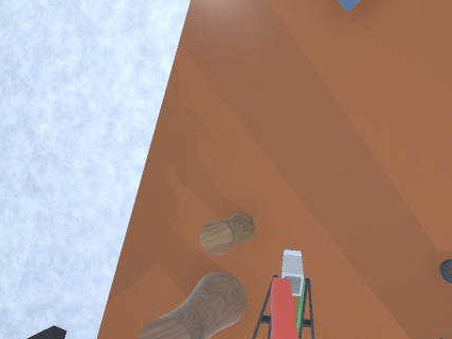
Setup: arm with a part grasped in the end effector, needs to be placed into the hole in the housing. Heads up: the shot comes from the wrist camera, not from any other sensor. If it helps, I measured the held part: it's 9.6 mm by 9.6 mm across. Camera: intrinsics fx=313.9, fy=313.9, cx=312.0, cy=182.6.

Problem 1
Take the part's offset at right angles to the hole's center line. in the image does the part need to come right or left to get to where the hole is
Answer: right

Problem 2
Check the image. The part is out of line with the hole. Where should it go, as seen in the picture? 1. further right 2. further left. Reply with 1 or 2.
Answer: 1

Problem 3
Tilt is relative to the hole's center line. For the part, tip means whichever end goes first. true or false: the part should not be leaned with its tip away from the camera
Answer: false

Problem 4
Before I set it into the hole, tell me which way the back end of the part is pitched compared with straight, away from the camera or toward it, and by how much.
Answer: Away from the camera by 6.5°

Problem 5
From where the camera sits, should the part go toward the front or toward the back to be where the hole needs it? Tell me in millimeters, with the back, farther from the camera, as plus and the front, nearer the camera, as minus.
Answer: +1.8 mm

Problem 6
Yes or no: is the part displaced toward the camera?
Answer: Yes

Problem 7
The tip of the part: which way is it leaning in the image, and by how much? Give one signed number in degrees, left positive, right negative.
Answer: 4.6°

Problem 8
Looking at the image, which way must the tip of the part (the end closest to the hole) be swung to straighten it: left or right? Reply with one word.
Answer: right
